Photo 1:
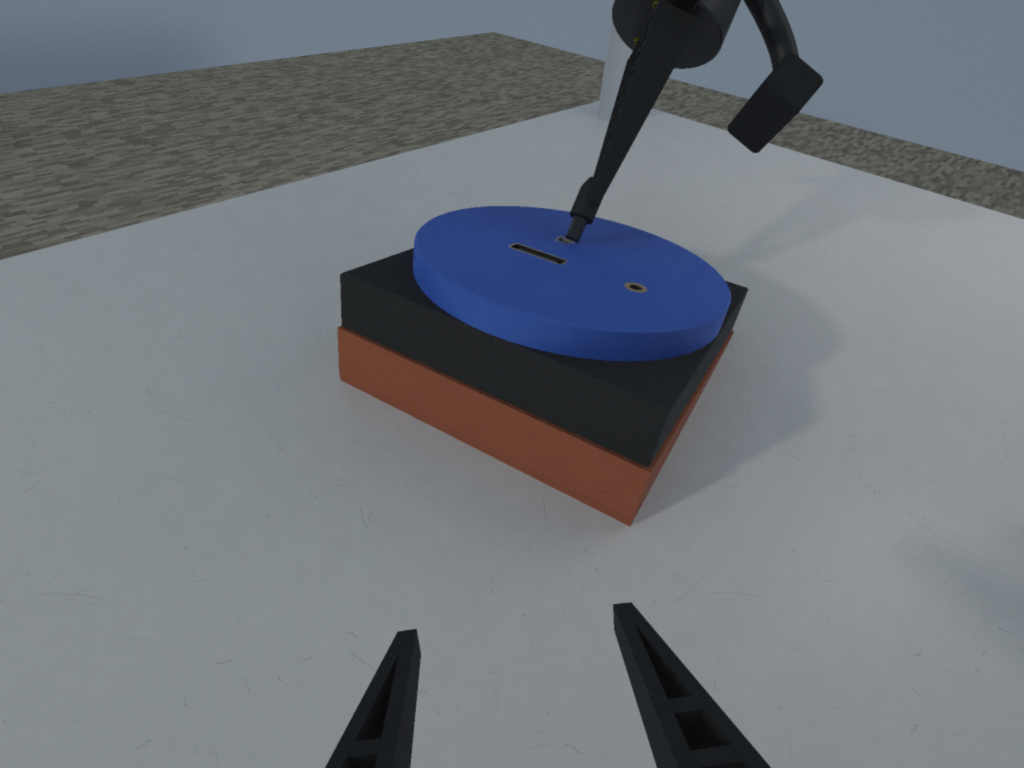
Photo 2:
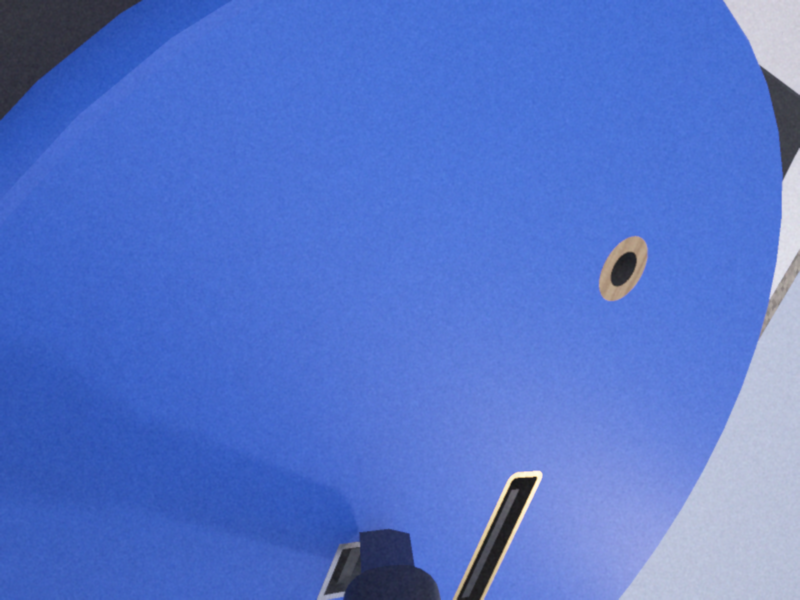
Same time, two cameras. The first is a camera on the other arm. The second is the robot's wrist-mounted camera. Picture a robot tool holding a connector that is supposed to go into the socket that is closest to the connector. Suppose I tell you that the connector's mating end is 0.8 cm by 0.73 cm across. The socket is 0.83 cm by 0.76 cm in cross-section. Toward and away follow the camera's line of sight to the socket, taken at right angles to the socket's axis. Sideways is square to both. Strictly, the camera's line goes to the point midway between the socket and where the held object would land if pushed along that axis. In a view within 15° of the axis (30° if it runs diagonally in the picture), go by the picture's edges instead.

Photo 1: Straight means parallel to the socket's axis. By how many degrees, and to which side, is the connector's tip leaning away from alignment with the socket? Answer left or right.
11 degrees, left

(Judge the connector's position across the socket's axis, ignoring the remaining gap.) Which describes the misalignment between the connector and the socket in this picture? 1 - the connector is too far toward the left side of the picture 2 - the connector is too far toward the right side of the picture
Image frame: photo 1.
2

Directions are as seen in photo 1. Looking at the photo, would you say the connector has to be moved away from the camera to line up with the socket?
Yes

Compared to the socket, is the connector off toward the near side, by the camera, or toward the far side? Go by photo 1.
Toward the near side, 4.0 mm.

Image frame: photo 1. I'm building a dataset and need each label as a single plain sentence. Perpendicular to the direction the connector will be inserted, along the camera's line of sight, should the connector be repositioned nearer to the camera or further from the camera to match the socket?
It should be repositioned further from the camera.

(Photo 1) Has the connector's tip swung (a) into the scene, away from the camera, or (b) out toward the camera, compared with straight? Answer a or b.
b
